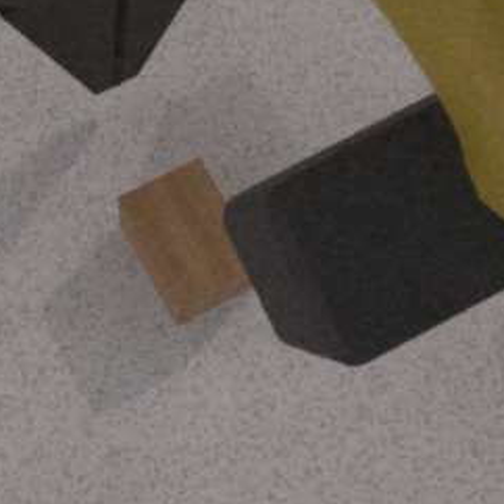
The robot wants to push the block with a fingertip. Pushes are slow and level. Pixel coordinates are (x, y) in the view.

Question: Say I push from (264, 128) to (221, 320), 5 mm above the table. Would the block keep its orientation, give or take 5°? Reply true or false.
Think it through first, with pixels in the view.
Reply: In the view, it goes mostly down.
The center of mass is at (187, 243). Projected to the push's height, it's at (186, 250).
The push's line passes right of the center of mass.
Pushing down, right of the center of mass, turns it clockwise.
Answer: false
